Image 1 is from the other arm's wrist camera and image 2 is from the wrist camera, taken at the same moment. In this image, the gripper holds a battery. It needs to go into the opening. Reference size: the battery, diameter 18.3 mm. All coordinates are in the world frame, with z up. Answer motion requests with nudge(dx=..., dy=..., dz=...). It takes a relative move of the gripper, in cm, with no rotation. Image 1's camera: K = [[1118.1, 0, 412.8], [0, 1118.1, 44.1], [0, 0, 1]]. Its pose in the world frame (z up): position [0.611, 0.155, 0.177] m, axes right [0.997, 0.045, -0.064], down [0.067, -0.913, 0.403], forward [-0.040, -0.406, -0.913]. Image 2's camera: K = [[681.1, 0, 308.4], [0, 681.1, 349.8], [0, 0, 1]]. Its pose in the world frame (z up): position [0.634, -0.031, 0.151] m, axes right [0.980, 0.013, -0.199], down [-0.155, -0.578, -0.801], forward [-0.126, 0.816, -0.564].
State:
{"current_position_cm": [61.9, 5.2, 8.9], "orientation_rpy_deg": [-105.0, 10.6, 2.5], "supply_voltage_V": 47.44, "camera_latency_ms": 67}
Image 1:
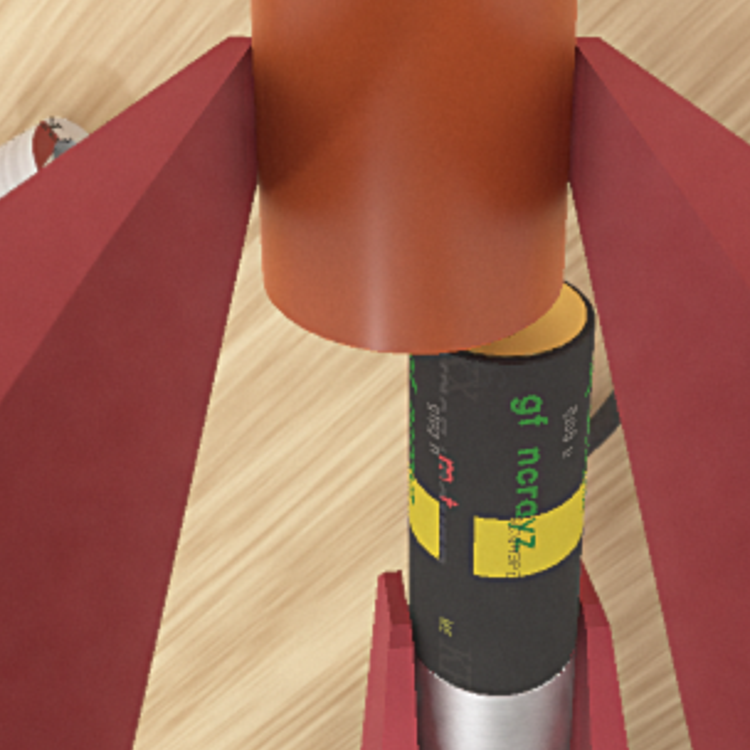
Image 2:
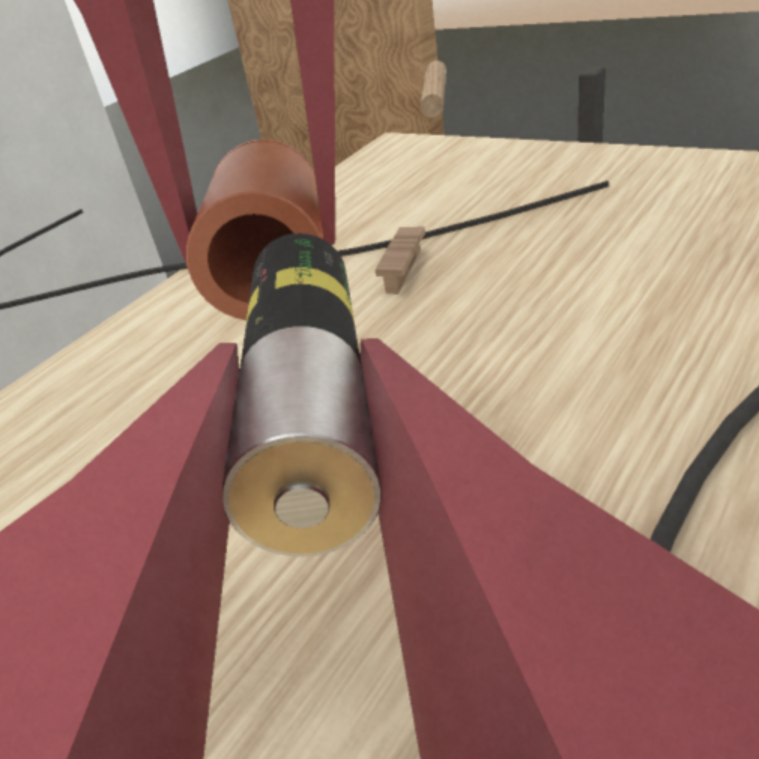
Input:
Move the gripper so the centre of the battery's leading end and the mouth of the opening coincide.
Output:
nudge(dx=-0.9, dy=0.5, dz=0.3)
